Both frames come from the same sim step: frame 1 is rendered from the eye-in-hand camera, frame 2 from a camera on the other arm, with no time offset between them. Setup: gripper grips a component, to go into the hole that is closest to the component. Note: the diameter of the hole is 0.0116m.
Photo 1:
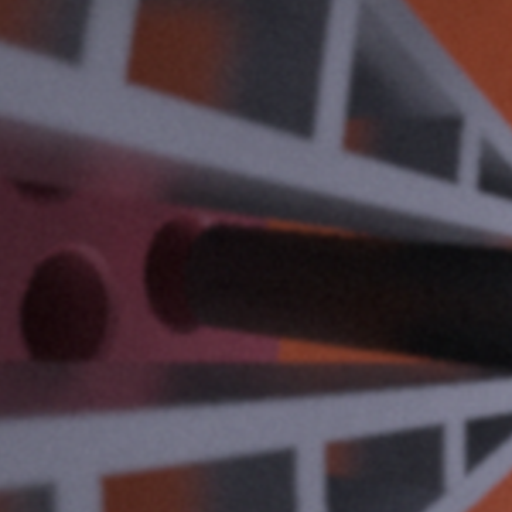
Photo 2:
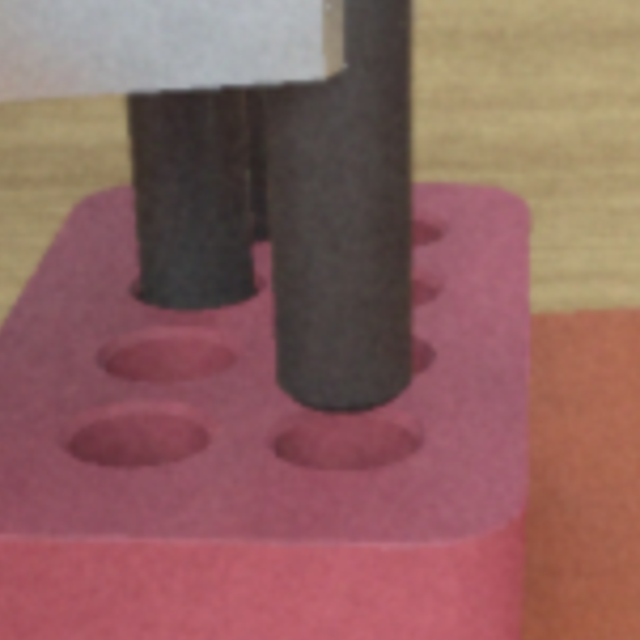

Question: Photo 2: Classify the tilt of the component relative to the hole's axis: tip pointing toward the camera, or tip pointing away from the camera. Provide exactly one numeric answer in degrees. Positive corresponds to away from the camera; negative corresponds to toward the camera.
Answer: 0
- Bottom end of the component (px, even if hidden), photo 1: (212, 274)
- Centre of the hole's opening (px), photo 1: (186, 271)
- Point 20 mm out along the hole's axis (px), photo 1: (327, 287)
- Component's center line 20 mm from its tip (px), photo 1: (358, 292)
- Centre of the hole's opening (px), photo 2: (345, 435)
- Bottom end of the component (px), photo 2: (345, 391)
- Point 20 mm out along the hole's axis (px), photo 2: (339, 186)
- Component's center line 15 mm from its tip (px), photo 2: (340, 202)
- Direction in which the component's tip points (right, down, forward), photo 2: [0.03, 0.81, 0.58]
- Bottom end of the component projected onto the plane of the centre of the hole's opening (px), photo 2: (346, 436)
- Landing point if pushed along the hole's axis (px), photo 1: (187, 271)

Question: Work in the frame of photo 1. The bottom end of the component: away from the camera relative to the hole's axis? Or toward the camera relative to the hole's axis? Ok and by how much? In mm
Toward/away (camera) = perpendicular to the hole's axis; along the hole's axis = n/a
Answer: Away, 0.1 mm
